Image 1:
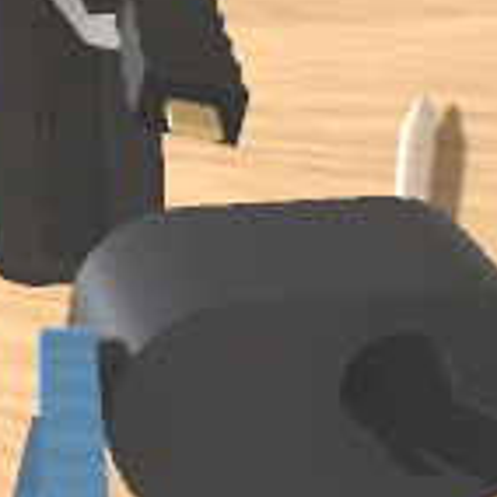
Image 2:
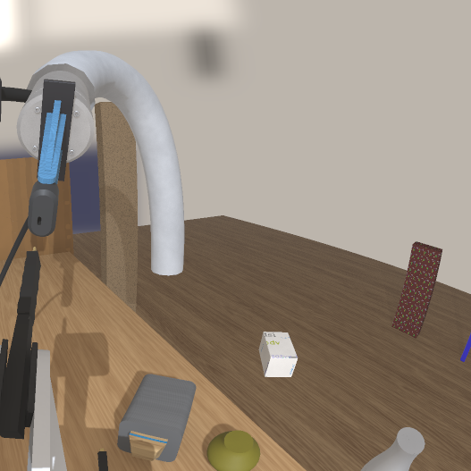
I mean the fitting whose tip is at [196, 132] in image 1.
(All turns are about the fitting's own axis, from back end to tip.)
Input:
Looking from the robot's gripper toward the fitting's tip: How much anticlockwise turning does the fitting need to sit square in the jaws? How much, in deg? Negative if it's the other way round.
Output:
-15
